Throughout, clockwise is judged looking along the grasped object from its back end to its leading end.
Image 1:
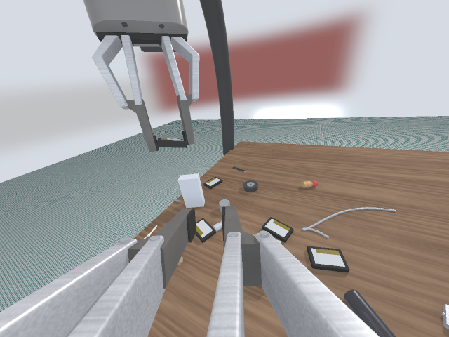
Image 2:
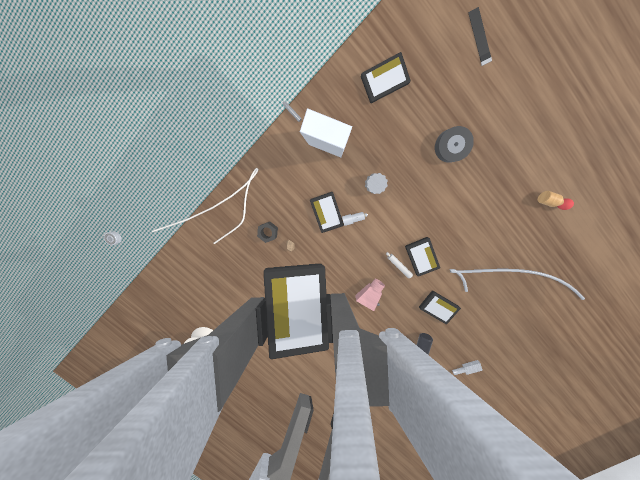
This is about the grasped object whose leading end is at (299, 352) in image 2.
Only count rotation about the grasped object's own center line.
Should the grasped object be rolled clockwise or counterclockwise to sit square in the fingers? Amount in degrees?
Clockwise, 13 deg
